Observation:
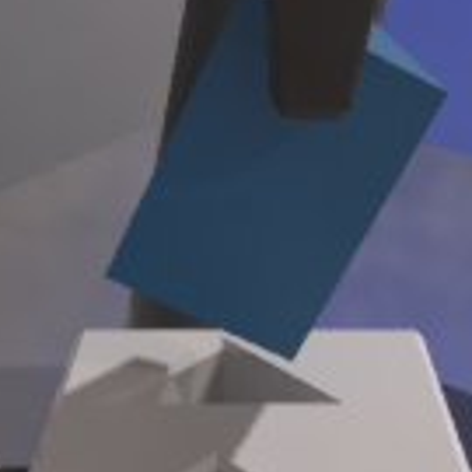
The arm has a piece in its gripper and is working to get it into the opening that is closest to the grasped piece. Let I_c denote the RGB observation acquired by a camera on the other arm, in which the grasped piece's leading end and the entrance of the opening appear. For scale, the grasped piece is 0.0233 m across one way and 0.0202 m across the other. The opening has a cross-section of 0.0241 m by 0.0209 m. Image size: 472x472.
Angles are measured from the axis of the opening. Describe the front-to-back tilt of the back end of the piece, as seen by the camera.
Leaning toward the camera

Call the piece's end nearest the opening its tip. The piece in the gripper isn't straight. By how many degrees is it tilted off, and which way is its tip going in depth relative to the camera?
9.5°, tip away from the camera

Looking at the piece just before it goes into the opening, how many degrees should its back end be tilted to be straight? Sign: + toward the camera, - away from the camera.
-9.5°

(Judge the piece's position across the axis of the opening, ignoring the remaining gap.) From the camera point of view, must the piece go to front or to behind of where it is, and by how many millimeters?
To front, 4.0 mm

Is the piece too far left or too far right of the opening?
left

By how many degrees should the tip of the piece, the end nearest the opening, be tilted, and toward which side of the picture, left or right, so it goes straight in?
26.4° to the right
